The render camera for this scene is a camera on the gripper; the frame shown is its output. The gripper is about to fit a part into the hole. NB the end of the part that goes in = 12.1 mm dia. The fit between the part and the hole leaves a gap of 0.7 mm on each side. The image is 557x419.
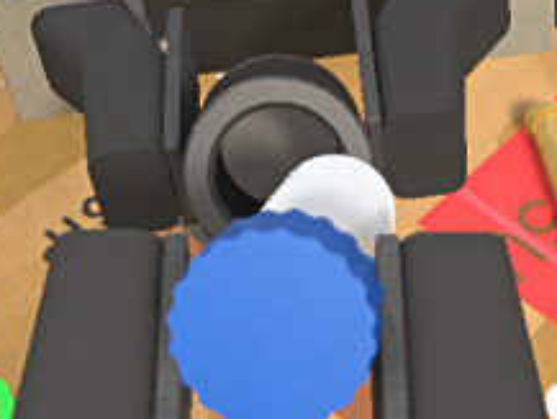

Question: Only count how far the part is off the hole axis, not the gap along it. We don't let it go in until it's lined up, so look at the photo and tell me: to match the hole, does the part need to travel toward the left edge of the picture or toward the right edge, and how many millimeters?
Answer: Toward the left edge, 6 mm
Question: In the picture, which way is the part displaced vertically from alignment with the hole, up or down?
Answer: Down
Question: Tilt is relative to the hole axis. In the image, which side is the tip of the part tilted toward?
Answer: Right
